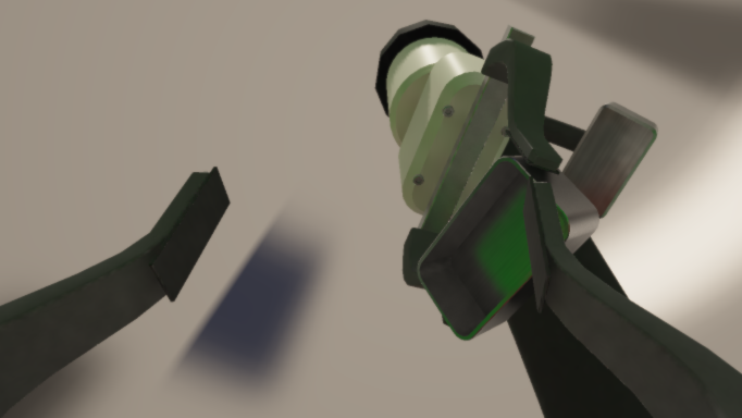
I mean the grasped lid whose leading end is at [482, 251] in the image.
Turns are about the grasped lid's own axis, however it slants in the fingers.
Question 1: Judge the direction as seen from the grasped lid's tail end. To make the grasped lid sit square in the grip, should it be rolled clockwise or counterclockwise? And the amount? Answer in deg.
clockwise, 12 degrees
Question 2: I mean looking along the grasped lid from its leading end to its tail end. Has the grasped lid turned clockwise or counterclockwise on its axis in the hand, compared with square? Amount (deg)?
clockwise, 12 degrees
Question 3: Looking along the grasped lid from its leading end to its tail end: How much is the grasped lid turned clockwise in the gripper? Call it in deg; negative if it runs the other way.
+12
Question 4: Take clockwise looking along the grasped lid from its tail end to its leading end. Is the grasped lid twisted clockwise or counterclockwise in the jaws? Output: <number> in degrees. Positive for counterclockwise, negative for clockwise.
+12
